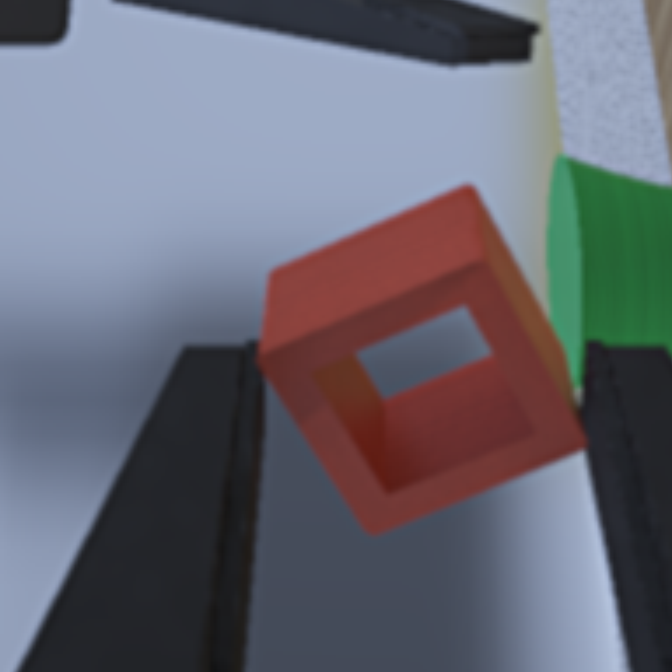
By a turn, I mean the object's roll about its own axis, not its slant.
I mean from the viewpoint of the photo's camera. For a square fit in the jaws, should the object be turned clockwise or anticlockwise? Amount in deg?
27° clockwise

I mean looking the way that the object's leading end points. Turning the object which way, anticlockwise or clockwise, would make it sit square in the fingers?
Clockwise

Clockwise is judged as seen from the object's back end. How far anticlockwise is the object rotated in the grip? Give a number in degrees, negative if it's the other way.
27

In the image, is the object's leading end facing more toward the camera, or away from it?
Away

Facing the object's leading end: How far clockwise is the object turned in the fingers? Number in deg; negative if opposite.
27
